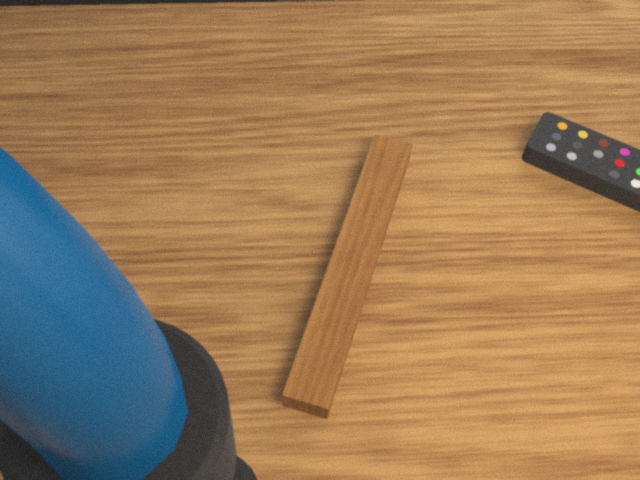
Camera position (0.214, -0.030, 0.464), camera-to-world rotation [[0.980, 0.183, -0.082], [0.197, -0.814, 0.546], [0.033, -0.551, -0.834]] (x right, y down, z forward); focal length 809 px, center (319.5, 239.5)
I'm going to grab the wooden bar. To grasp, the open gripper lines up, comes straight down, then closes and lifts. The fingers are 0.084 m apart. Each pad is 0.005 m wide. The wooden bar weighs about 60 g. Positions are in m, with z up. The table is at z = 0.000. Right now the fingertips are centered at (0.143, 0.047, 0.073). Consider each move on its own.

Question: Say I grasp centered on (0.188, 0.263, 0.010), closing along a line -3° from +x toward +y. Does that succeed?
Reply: Yes.

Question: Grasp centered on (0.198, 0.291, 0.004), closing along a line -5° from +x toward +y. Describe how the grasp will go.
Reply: It's held firmly, and lifts cleanly.

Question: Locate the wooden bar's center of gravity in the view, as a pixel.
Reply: (353, 262)

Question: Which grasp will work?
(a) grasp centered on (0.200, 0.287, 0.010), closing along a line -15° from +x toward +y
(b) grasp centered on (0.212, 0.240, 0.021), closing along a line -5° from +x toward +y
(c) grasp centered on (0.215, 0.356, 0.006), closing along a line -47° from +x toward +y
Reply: (a)

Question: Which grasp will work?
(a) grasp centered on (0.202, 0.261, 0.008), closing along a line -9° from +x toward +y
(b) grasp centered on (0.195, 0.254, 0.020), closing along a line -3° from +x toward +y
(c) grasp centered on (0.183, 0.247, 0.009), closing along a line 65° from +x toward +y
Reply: (a)

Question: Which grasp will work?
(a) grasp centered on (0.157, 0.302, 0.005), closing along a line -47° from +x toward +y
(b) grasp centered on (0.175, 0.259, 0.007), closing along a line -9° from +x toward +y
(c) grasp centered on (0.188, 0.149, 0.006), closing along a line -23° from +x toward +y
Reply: (b)

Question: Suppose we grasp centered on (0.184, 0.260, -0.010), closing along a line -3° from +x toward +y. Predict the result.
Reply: A finger hits the table on the way in.
